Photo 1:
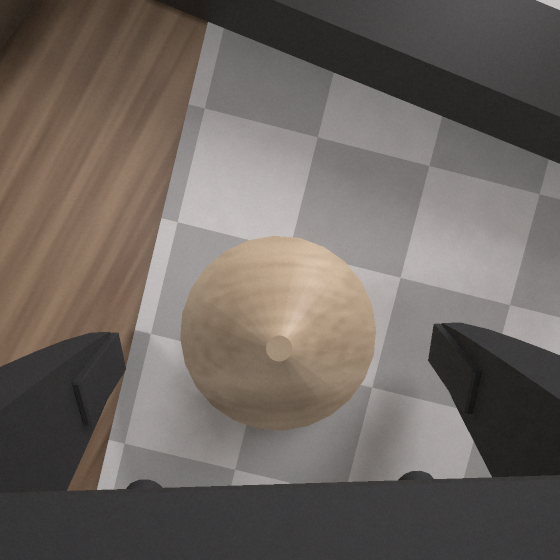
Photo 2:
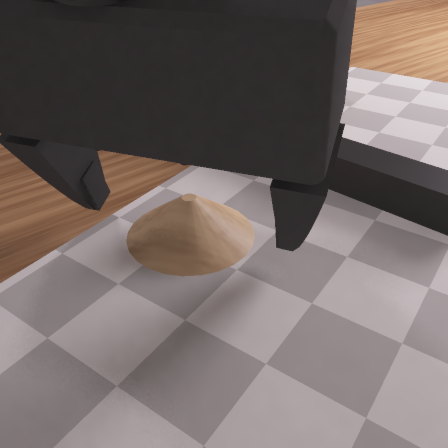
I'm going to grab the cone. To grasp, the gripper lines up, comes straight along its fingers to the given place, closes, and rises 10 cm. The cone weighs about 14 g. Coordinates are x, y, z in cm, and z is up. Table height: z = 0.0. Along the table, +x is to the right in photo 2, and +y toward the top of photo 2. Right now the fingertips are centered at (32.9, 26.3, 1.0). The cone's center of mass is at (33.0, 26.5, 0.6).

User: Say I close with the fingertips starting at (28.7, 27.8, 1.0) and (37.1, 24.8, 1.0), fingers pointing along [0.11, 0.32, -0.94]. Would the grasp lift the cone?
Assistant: No
